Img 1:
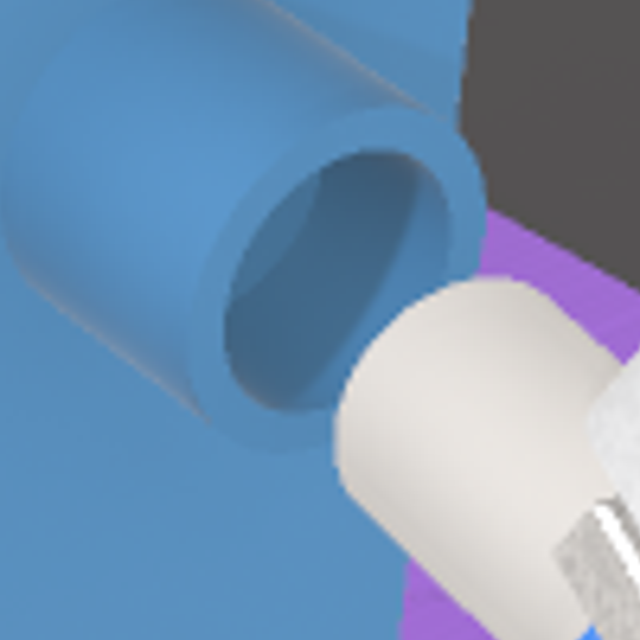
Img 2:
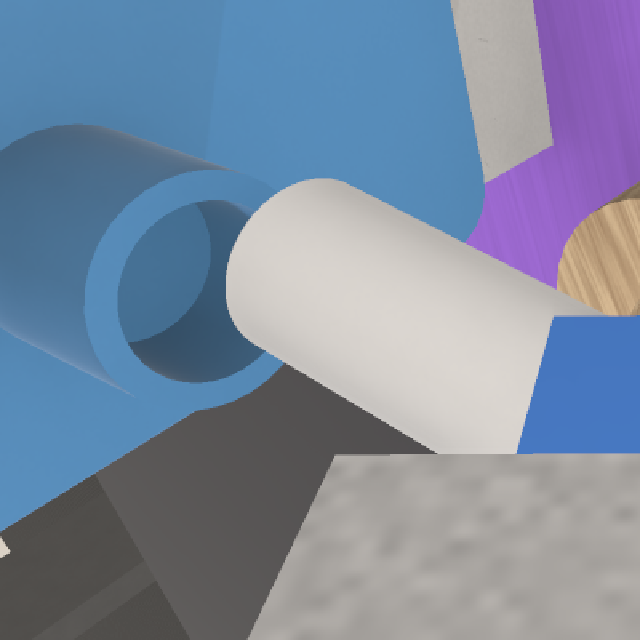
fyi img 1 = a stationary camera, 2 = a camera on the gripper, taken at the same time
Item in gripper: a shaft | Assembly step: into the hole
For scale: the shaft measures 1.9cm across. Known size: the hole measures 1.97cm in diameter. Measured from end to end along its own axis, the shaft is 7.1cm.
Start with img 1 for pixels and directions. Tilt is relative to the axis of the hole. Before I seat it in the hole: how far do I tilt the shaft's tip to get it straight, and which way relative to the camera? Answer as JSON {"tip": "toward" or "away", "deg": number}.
{"tip": "toward", "deg": 7}
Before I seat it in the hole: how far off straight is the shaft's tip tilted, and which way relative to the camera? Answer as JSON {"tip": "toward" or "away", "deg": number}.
{"tip": "away", "deg": 7}
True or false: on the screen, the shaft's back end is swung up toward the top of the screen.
False
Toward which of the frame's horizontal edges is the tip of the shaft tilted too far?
Toward the top edge
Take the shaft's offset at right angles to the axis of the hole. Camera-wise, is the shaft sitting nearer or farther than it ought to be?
farther
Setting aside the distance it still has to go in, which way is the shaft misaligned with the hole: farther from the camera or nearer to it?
Farther
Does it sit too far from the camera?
Yes.
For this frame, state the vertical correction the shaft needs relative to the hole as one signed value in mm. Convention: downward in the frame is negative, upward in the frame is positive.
+2 mm
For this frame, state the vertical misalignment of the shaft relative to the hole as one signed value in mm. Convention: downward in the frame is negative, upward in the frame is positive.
-2 mm
